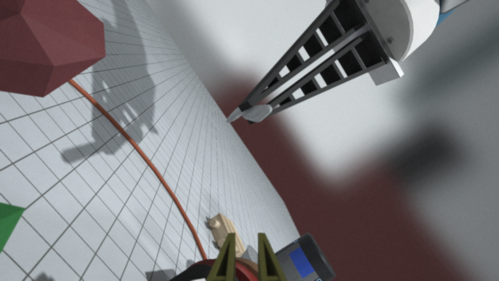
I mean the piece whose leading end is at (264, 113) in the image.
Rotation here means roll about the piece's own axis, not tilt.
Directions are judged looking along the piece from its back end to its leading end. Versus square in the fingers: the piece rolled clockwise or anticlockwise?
Clockwise
